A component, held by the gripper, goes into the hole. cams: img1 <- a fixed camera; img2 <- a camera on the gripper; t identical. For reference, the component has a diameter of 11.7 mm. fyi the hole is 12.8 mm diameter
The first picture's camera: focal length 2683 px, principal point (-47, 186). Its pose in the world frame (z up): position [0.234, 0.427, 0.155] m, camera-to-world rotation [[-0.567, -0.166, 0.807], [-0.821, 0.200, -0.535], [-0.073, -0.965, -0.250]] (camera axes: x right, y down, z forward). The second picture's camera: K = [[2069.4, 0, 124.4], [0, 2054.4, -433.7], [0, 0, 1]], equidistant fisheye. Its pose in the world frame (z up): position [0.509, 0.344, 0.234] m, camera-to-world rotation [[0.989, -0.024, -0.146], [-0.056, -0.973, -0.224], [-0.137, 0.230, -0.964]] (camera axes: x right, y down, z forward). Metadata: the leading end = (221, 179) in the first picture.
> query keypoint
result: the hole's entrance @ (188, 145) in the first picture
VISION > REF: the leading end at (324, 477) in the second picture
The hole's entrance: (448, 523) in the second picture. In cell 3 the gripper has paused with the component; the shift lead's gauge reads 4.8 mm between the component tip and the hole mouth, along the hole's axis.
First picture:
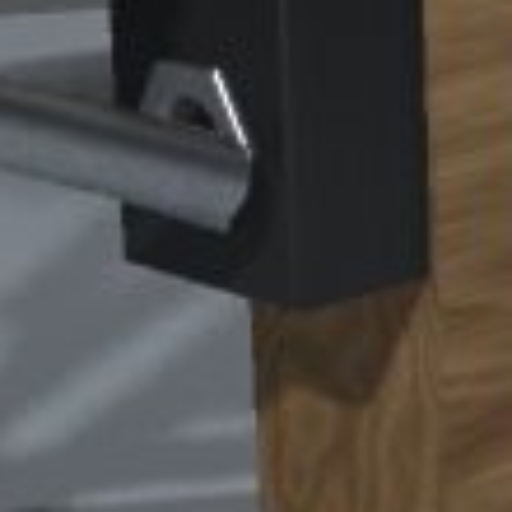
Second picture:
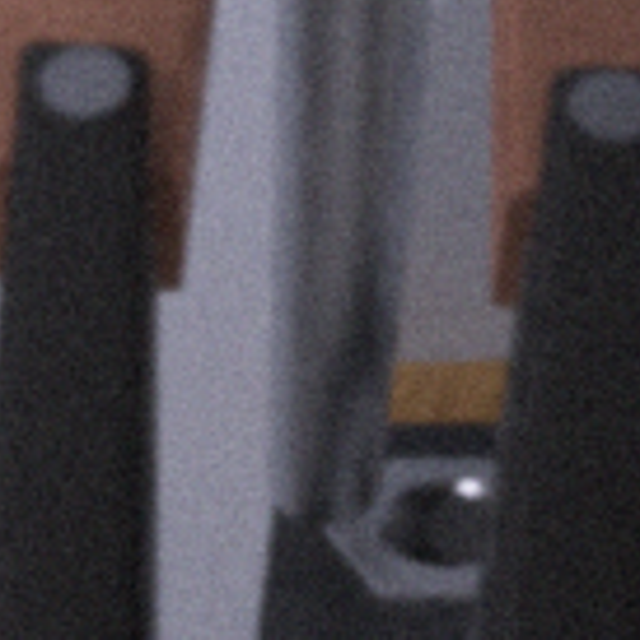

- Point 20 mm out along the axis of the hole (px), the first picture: (70, 175)
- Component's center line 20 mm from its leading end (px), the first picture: (101, 148)
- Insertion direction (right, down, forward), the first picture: [0.82, -0.20, 0.54]
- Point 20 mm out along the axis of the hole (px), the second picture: (452, 368)
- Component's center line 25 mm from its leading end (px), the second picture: (333, 350)
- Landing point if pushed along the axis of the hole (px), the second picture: (325, 512)
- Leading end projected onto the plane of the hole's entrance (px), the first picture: (249, 172)
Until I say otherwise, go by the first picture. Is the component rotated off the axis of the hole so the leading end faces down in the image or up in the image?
Down
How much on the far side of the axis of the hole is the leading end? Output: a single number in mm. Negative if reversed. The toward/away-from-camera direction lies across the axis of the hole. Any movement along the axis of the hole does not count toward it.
-11
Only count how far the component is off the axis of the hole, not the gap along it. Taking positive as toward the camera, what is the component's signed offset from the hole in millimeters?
+11 mm
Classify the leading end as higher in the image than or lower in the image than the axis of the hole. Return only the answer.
Lower
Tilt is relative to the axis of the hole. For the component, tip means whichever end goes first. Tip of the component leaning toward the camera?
No
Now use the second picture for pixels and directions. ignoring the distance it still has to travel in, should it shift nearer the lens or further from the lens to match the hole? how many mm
nearer the lens, 2 mm
